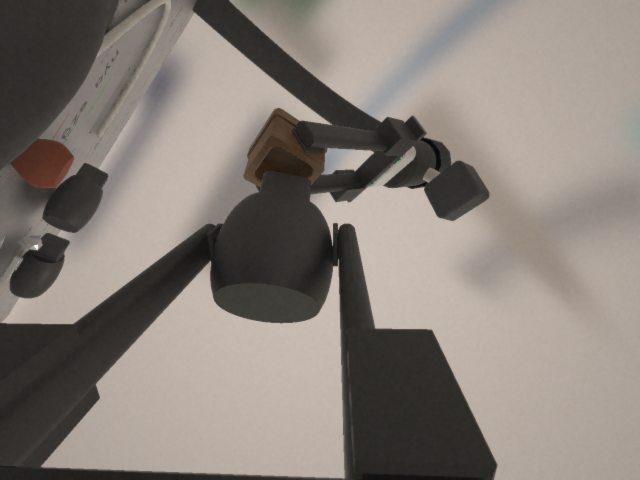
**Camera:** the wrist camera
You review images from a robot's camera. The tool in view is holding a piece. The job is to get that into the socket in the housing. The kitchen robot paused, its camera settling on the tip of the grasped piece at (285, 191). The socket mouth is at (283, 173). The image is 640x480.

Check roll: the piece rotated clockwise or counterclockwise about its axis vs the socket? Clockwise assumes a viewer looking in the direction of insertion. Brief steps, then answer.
Across its leading end, its midline runs from (263, 187) to (307, 195)
Matched to the socket, that would run from (266, 180) to (303, 201)
So it's rolled about 24° counterclockwise
Final answer: counterclockwise
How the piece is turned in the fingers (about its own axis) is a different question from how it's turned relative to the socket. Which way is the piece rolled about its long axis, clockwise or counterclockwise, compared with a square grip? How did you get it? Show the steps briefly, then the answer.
Across its leading end, its midline runs from (263, 187) to (307, 195)
Square in the fingers, that would run from (263, 191) to (307, 191)
So it's rolled about 14° clockwise
Final answer: clockwise
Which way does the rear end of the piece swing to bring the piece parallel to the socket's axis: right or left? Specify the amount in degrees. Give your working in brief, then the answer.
Leading end at (285, 191)
50 mm back along its center line: (274, 258)
If it were straight, that would be at (274, 258)
The difference has a component of 0.0 px left
At about 2.07 px/mm, that's 0.0 / 2.07 = 0.0 mm
Its rear end leans asin(0.0 / 50) = 0° that way
Final answer: 0°
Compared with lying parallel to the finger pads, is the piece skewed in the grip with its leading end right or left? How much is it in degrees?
0°
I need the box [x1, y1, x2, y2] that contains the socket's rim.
[252, 144, 315, 197]
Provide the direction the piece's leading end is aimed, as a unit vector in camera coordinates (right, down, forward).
[0.03, -0.76, 0.65]
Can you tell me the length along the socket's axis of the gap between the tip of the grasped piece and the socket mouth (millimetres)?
14.7 mm
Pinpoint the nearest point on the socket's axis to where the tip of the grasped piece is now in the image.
(280, 188)
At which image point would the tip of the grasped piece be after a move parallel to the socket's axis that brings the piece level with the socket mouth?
(288, 175)
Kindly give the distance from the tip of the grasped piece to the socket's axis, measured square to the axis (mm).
3.4 mm
